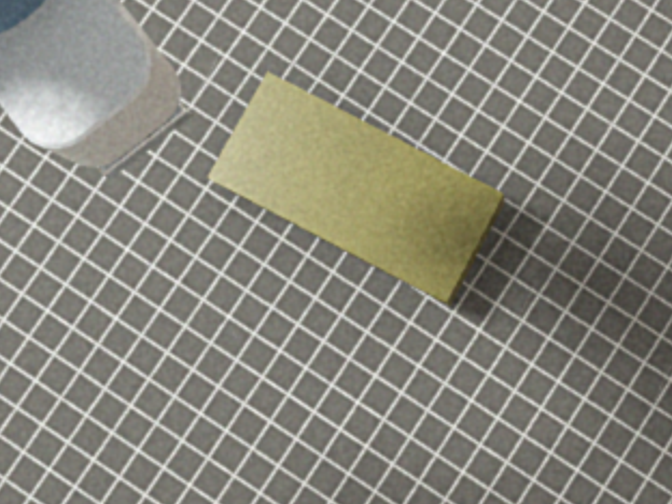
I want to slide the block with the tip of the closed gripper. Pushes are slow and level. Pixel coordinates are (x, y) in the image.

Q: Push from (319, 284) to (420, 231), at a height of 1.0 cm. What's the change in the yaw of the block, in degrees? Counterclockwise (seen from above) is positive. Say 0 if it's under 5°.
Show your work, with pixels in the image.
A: In the image, it goes mostly right.
The center of mass is at (359, 190).
The push's line passes below the center of mass.
Pushing right, below the center of mass, turns it counterclockwise.
Answer: 28
